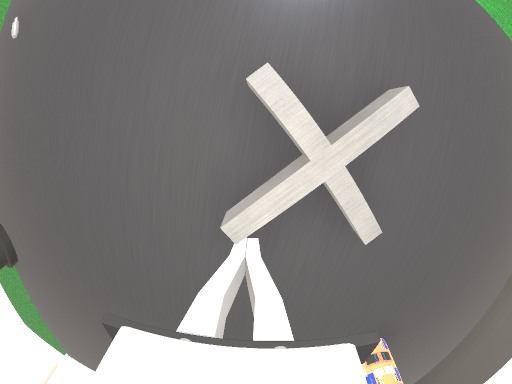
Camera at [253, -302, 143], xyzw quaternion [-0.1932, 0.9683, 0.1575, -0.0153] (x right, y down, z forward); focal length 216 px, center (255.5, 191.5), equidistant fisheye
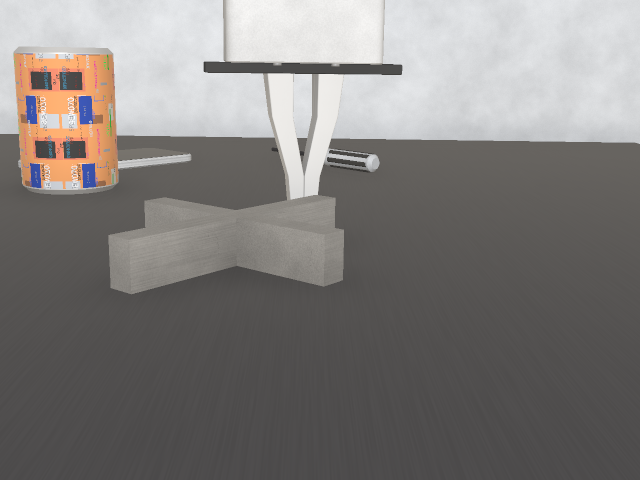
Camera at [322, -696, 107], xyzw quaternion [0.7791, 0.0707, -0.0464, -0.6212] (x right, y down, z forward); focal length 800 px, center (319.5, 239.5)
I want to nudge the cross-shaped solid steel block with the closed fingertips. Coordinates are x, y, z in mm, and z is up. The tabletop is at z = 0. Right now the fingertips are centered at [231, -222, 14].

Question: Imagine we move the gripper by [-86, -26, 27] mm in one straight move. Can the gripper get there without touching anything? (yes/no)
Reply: yes
